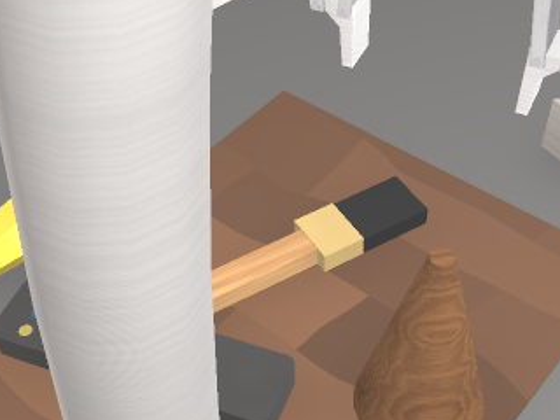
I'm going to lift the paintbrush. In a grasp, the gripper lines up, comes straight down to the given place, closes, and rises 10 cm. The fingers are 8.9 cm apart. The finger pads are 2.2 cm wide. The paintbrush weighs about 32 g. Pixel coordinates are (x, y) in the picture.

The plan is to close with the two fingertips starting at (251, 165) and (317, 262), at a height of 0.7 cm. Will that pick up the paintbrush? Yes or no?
No
